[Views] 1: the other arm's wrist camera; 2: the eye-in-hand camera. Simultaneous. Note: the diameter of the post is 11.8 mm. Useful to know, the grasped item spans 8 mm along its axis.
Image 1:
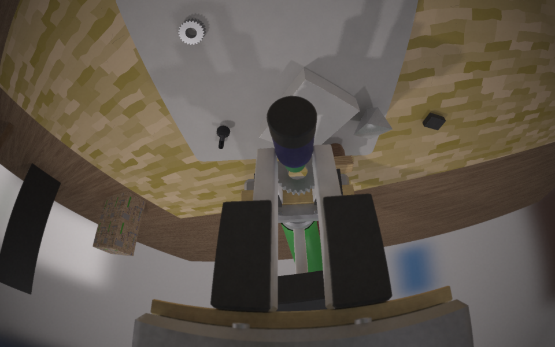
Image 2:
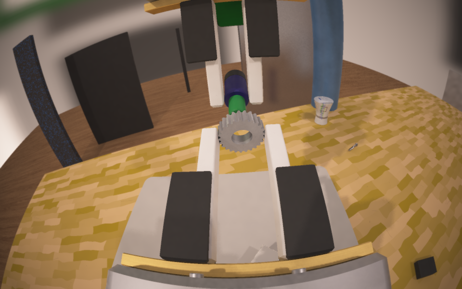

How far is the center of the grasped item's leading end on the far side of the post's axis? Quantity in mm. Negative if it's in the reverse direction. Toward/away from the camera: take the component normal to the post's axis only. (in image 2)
-0.2
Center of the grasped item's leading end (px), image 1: [297, 169]
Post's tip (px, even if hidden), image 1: [295, 163]
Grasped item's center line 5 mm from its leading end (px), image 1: [298, 172]
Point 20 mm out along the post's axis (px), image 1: [295, 173]
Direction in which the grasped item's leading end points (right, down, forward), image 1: [-0.15, -0.31, -0.94]
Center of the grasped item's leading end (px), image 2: [240, 128]
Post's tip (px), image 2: [237, 116]
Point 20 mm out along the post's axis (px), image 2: [239, 138]
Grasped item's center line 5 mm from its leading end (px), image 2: [241, 134]
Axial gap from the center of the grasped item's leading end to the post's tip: 11.5 mm
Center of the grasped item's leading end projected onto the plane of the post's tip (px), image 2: [239, 115]
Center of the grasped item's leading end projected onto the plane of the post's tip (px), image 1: [297, 163]
